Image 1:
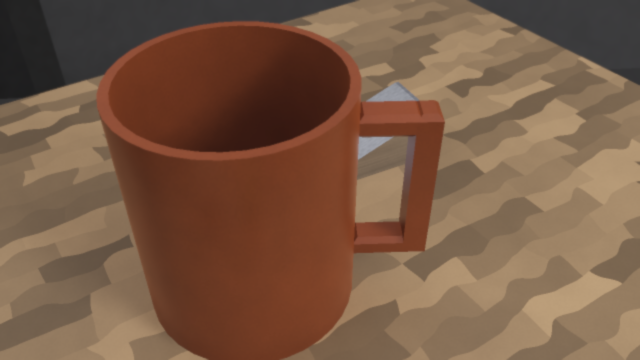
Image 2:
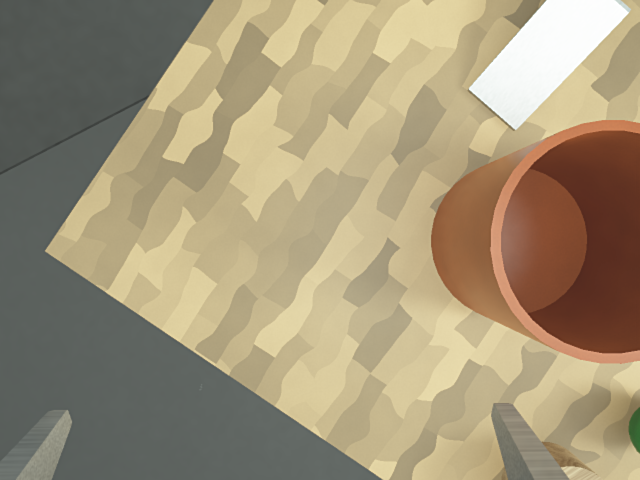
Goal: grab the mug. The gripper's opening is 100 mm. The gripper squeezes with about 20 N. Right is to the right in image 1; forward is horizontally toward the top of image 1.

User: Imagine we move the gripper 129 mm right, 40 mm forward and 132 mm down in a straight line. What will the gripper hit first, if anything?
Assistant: The mug
